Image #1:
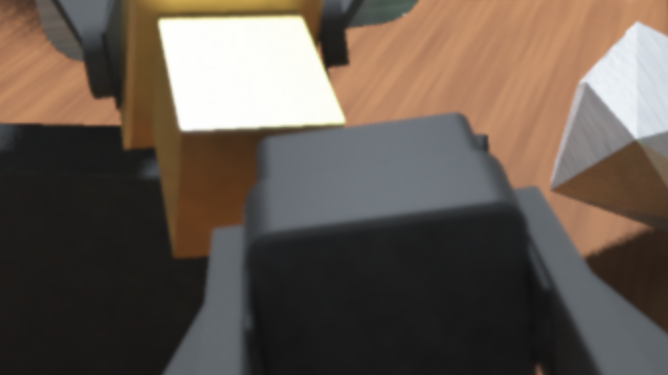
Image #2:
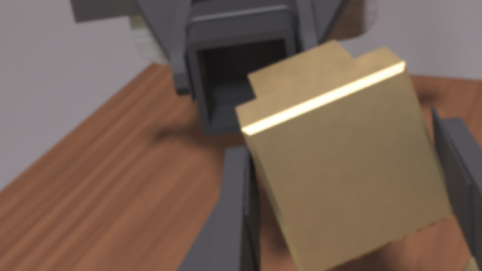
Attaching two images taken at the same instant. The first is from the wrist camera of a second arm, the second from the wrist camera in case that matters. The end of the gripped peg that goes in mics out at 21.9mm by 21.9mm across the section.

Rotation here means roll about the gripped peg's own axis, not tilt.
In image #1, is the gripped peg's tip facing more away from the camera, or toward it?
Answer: toward

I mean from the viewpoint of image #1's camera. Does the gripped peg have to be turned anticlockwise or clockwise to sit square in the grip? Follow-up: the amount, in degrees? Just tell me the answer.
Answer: 12° anticlockwise

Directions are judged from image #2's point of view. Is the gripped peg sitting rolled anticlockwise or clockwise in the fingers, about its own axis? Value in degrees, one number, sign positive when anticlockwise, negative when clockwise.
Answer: 12

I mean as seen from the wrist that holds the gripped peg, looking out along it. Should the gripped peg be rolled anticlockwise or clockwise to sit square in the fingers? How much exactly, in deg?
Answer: 12° clockwise
